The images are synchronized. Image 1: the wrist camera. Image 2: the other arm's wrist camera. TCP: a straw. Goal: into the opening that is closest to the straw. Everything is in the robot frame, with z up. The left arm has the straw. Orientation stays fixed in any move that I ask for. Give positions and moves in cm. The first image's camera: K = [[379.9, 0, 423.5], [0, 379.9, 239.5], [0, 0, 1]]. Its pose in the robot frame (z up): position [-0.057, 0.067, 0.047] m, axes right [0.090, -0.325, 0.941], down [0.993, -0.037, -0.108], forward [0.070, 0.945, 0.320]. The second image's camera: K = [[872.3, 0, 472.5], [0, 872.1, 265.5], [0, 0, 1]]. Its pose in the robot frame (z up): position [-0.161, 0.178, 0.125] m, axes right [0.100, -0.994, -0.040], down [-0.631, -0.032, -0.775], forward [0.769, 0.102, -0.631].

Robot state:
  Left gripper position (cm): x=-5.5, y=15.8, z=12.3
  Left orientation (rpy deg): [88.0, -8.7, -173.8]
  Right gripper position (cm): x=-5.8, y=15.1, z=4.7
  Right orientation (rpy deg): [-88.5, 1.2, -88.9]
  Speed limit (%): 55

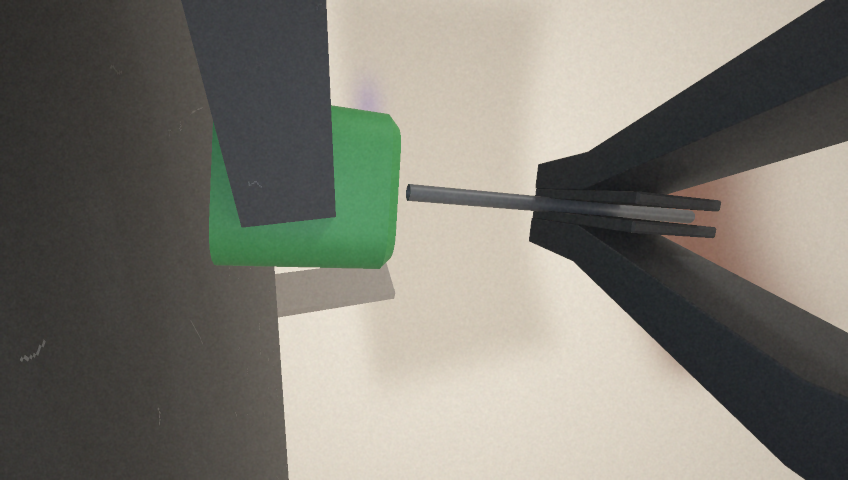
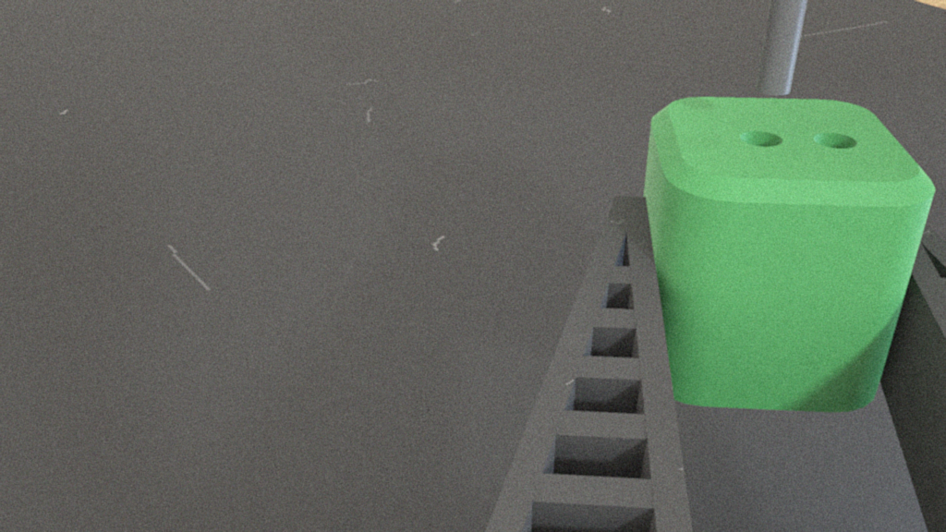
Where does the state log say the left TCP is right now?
x=-5.5, y=15.8, z=12.3
